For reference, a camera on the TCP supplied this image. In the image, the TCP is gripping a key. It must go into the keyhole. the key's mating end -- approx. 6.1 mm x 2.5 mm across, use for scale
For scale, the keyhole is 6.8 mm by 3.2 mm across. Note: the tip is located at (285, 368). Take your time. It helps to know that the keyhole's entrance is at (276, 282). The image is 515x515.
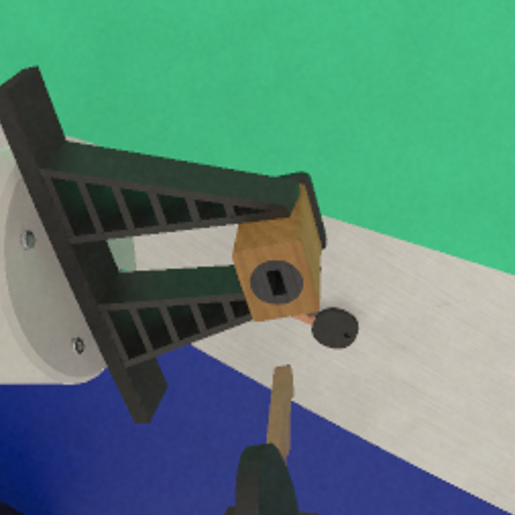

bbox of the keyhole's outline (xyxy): [265, 269, 287, 296]
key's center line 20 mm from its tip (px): (279, 440)
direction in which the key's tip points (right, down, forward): [0.08, -0.47, 0.88]
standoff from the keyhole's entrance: 27.4 mm
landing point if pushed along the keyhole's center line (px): (291, 291)
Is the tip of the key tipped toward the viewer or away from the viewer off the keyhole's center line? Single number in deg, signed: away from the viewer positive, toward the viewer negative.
0
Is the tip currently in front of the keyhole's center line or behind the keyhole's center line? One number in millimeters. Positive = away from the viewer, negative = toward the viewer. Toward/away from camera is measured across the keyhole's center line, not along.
1.9
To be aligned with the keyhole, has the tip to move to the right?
no
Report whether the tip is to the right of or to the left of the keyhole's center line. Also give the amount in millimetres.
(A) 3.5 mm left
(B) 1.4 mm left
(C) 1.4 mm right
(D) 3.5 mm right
D
